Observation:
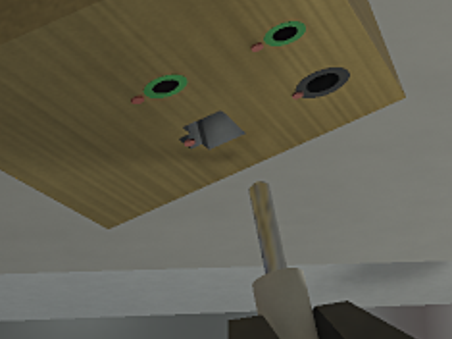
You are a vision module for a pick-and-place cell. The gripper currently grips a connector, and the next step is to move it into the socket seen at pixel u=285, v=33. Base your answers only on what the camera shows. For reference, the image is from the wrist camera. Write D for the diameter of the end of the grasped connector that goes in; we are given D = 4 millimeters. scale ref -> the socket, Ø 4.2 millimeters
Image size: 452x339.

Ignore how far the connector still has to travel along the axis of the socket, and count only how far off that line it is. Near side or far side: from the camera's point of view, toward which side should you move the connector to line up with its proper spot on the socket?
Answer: Near side
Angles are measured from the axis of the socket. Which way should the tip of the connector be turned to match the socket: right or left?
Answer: Left
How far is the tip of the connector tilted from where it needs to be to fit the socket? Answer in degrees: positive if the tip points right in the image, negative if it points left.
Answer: +4°
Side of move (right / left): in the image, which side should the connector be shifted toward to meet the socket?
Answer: Right
